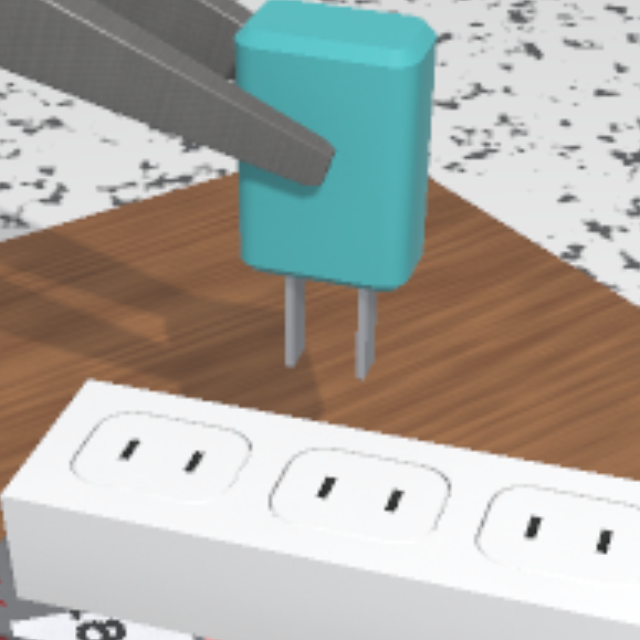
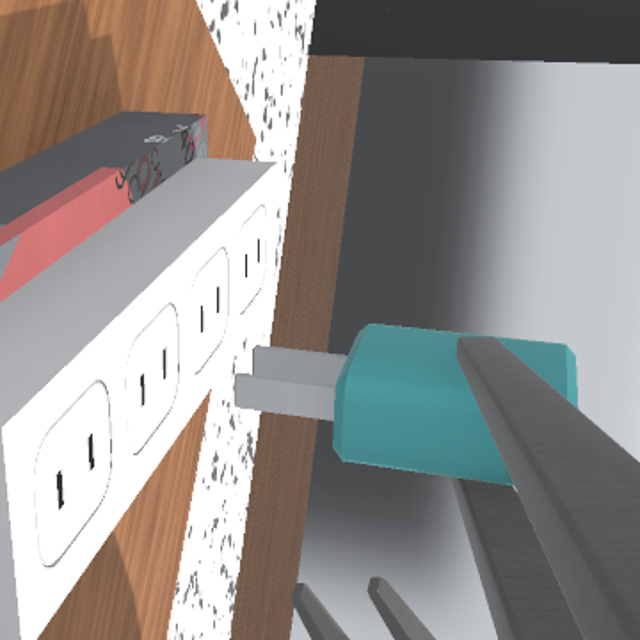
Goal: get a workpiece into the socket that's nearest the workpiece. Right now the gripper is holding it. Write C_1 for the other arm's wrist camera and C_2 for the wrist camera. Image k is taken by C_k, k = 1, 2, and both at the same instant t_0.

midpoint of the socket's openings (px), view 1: (360, 494)
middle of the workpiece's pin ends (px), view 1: (329, 364)
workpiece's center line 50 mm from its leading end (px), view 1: (335, 69)
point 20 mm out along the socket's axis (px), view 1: (363, 397)
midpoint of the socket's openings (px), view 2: (154, 376)
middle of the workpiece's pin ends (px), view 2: (244, 375)
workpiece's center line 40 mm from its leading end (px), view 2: (469, 403)
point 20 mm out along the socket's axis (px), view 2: (251, 389)
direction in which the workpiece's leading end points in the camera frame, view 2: [-0.95, -0.11, 0.30]
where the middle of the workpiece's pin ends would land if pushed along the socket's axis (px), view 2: (138, 361)
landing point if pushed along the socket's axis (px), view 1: (327, 465)
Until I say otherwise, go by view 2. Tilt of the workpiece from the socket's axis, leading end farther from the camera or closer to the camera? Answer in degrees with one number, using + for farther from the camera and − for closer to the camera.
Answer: 0.0
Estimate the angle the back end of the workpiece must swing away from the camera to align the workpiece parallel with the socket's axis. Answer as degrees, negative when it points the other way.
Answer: 0.0
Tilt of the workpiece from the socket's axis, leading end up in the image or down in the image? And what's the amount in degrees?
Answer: 0.0°
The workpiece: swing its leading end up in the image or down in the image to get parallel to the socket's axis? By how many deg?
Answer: 0.0°
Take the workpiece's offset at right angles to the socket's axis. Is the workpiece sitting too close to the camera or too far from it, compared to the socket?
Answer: Too close
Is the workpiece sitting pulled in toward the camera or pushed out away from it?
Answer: Pulled in toward the camera, 10.3 mm.
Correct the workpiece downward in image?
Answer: Yes
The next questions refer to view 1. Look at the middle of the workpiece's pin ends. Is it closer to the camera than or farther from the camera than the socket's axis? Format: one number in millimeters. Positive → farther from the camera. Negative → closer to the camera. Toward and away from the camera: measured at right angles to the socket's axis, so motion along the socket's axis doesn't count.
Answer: +8.7
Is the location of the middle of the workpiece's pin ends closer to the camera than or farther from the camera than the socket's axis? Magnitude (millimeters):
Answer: farther, 8.7 mm
